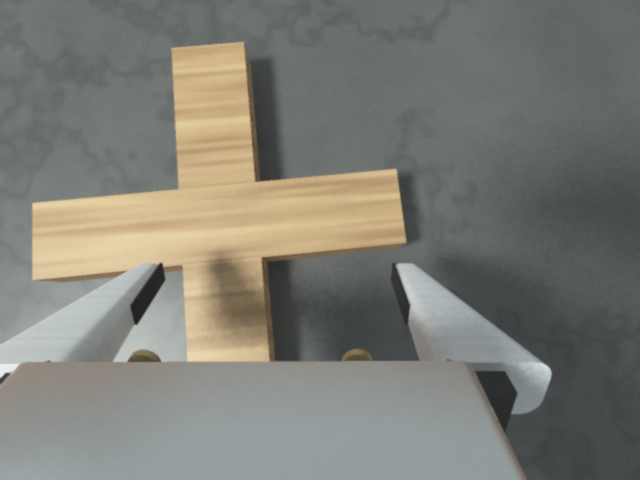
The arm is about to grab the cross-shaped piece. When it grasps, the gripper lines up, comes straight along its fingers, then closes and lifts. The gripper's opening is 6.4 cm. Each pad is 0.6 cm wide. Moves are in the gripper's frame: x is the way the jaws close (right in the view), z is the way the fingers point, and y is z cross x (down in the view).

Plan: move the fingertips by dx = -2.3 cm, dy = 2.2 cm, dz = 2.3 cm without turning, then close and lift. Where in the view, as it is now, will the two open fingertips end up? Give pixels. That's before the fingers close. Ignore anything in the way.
[130, 292] and [310, 292]

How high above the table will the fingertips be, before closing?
0.9 cm

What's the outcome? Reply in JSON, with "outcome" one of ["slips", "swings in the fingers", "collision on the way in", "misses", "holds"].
{"outcome": "holds"}
